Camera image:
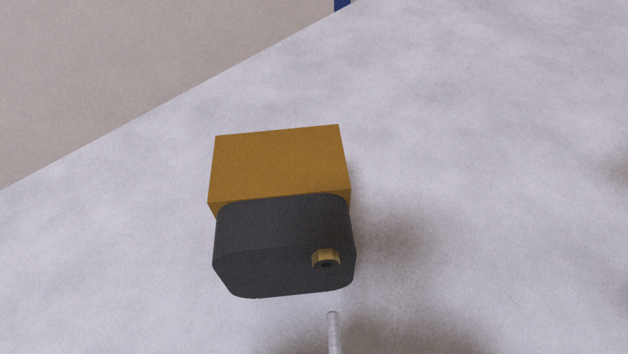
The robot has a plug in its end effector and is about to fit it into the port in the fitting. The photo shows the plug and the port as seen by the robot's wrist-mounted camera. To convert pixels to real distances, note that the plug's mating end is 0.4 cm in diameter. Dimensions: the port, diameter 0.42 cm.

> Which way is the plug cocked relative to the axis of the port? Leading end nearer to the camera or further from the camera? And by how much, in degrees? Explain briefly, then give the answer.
If it were straight, the plug would be seen about 74° from end-on
It's seen about 75° from end-on
Its rear end leans 75 - 74 = 1° further from the camera, so its leading end points nearer to the camera
=> nearer, 1°
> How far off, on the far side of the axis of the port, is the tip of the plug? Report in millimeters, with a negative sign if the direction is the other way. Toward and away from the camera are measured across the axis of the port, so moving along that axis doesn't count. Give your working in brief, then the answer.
Leading end at (332, 312), port at (326, 264)
Gap along the axis ≈ 18.4 mm
Pushed straight in, it lands at (326, 259)
Its miss has a component of 5.1 px nearer to the camera
Scale that way ≈ 1.12 px/mm
Offset = 5.1 / 1.12 = 4.6 mm
=> -4.6
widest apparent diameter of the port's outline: 11 px
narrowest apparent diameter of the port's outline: 5 px
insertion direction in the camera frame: [-0.09, -0.79, 0.61]
